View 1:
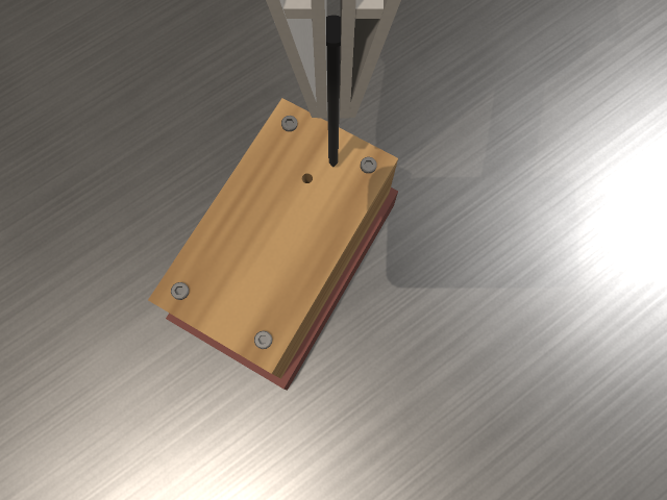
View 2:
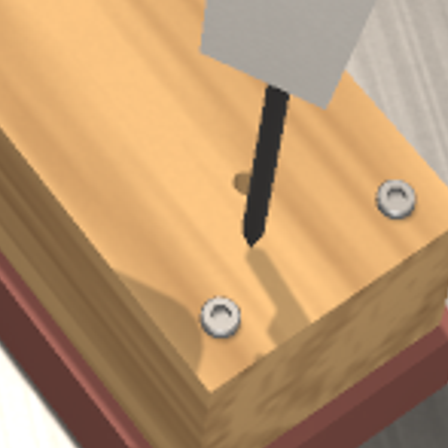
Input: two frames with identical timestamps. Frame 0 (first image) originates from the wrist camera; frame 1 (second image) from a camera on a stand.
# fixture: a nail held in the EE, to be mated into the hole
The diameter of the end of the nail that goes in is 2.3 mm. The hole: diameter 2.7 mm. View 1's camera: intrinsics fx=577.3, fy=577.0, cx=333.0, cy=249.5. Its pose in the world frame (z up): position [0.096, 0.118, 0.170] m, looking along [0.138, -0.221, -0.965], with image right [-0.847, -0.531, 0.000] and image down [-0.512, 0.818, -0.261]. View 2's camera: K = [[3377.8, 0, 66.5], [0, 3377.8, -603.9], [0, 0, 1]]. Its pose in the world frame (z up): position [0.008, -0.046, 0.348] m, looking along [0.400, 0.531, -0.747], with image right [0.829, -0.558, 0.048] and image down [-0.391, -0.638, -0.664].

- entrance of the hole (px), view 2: [246, 183]
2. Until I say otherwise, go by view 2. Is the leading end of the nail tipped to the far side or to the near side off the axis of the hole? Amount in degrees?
0.0°
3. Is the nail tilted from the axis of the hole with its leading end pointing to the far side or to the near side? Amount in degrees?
0.0°
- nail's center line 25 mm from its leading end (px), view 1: [333, 118]
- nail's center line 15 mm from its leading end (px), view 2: [263, 172]
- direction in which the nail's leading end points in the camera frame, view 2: [-0.04, 0.66, 0.75]
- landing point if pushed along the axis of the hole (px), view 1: [333, 167]
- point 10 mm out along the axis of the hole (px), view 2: [254, 134]
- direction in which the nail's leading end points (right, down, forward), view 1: [0.00, 0.26, 0.97]
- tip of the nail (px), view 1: [333, 166]
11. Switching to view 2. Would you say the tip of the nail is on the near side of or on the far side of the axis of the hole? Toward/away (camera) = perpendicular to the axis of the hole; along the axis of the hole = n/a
near side
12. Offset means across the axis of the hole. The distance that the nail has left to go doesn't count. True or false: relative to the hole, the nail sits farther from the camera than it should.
False
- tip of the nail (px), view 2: [250, 246]
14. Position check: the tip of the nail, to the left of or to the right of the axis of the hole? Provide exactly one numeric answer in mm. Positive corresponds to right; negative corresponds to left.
2
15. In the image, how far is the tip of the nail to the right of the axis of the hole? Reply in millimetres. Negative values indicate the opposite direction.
2
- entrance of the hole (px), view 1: [307, 178]
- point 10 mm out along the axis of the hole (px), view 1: [305, 161]
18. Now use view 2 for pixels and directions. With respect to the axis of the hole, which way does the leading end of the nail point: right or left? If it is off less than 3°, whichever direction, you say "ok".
ok
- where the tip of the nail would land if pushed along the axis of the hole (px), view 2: [250, 246]
